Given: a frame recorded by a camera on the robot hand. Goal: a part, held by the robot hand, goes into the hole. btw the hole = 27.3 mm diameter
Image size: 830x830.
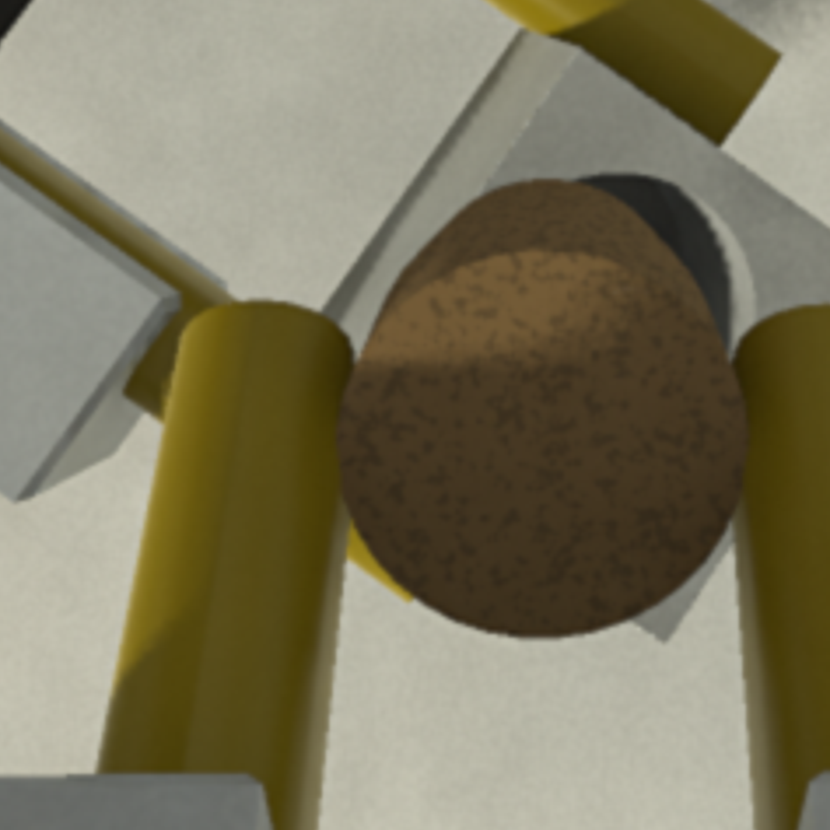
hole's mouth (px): (614, 319)
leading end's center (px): (545, 304)
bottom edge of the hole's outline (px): (614, 465)
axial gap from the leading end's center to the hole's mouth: 1.3 cm
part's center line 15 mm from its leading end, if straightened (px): (580, 344)
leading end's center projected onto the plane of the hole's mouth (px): (520, 275)

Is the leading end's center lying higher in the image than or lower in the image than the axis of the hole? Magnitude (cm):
higher, 0.4 cm

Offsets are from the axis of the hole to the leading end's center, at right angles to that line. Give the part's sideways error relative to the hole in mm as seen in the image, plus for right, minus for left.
-9 mm

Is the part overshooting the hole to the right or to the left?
left

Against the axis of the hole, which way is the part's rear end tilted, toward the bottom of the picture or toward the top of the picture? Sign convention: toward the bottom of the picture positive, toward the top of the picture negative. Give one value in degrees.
9

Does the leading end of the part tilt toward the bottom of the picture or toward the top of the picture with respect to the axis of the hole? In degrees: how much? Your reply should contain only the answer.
up, 9 degrees

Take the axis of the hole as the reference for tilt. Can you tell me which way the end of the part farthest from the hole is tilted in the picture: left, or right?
Left
